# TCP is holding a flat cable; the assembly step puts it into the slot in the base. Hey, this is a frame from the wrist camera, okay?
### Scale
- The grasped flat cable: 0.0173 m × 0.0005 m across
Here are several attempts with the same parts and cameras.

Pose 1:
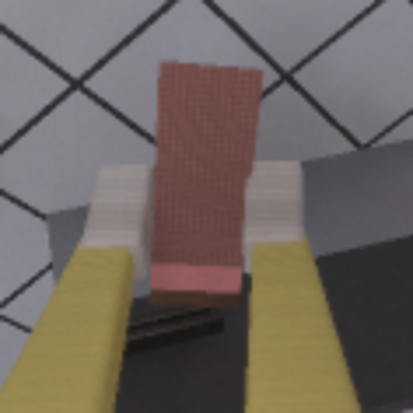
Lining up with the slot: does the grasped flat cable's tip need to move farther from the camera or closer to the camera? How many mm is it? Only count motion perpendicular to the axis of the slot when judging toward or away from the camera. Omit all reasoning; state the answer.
closer, 0.1 mm

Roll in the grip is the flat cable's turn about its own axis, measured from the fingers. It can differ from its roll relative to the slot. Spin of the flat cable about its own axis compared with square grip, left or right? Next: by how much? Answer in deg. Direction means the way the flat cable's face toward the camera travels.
right, 5°

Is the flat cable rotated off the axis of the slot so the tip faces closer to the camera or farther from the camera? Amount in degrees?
closer, 11°

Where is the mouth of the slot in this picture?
(163, 319)

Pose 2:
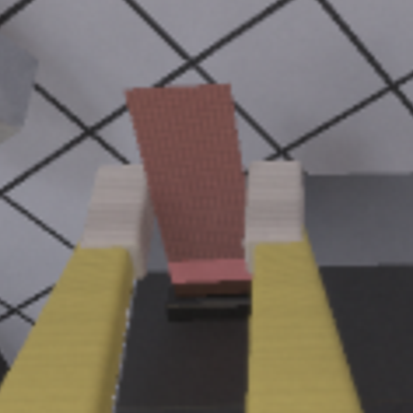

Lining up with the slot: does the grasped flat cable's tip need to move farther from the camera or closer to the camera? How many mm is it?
farther, 2.1 mm

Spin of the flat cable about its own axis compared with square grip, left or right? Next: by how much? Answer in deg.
0°

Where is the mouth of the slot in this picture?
(220, 294)

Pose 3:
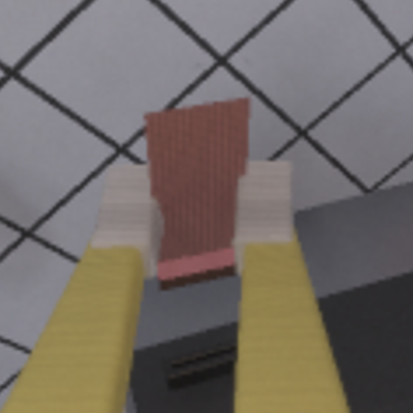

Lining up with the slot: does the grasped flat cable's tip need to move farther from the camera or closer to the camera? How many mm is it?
farther, 0.2 mm

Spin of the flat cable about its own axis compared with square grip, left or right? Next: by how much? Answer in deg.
right, 17°

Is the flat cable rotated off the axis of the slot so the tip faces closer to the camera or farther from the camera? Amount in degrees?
farther, 10°

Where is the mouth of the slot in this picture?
(213, 354)

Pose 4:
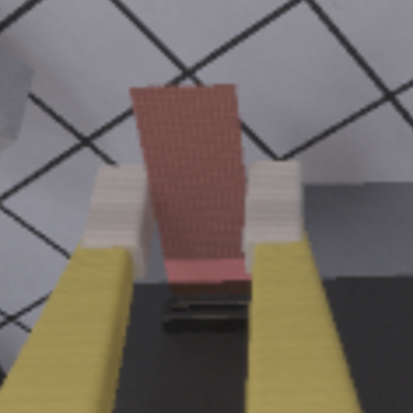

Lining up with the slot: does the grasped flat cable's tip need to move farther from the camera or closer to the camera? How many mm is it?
0.0 mm

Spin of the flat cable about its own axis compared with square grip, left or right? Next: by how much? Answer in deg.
0°

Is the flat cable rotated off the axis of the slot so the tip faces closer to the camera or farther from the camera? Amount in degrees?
0°

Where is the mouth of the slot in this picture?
(216, 306)

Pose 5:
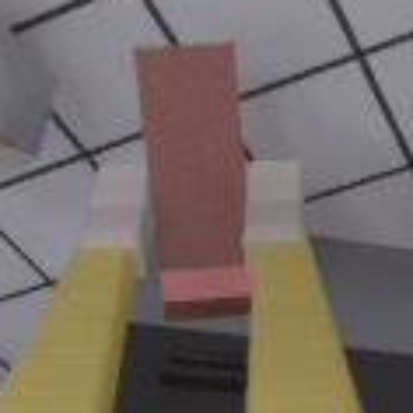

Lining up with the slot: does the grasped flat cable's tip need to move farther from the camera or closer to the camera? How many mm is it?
closer, 3.3 mm

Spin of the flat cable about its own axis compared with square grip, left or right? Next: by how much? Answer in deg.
right, 3°

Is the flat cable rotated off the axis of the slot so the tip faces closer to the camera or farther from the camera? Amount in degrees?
closer, 27°

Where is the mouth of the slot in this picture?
(220, 363)

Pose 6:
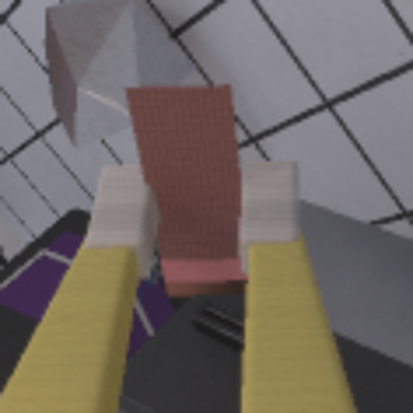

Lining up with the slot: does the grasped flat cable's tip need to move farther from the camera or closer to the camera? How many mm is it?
farther, 2.0 mm

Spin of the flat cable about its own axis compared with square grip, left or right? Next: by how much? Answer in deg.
0°

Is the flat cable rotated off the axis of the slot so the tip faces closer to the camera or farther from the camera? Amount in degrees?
farther, 4°

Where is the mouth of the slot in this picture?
(236, 325)

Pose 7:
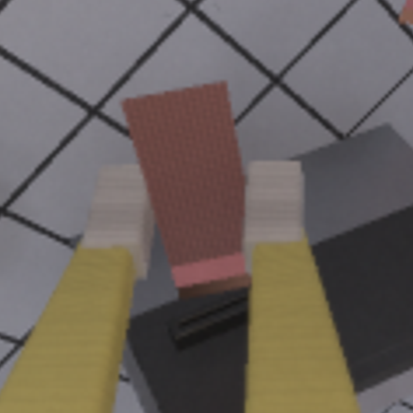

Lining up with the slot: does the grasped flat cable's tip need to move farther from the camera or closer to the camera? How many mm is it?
farther, 5.9 mm

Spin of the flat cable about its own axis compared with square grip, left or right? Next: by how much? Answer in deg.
right, 10°

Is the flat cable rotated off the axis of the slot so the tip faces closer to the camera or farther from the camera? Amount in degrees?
farther, 1°

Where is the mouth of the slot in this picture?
(218, 308)

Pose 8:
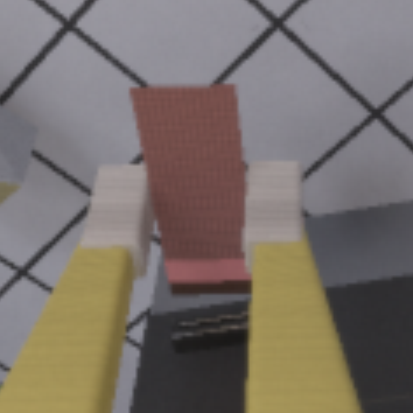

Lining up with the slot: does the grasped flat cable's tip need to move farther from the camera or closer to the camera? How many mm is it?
farther, 2.1 mm

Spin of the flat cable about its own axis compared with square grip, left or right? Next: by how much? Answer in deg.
0°

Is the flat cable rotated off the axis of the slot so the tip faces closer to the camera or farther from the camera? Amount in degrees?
farther, 11°

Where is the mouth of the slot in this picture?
(222, 319)
